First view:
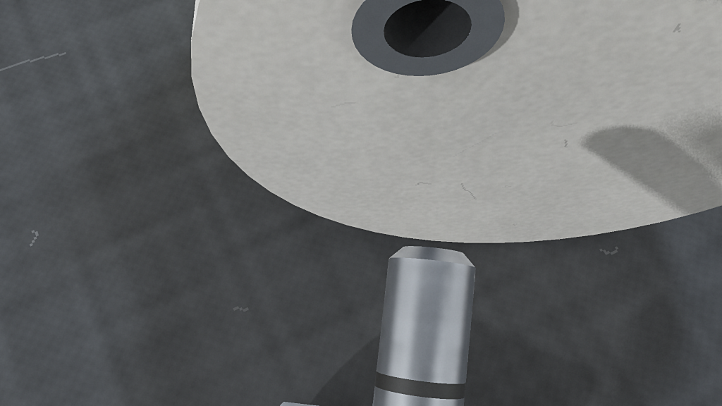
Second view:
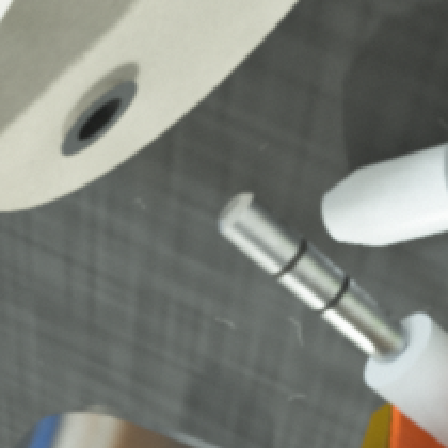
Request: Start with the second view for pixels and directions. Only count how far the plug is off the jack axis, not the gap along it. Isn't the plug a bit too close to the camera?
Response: No

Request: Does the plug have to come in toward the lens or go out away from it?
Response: in

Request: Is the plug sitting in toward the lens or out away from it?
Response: out

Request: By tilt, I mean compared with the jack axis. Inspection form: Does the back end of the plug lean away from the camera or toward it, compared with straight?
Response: The back end leans 17° away from the camera.

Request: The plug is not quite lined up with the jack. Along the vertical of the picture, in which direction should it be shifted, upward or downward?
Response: Downward

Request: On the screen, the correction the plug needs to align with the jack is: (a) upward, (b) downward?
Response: (b) downward
